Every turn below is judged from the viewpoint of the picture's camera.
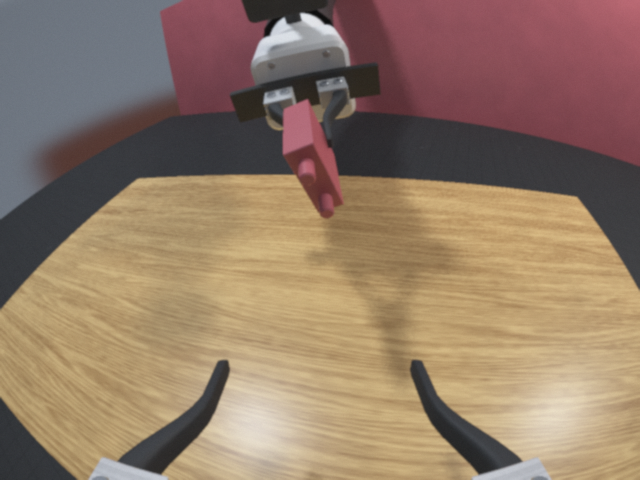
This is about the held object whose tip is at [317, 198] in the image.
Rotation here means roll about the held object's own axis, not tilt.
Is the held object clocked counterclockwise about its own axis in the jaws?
Yes
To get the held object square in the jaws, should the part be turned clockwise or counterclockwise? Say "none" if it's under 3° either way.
Clockwise
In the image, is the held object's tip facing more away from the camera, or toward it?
Toward
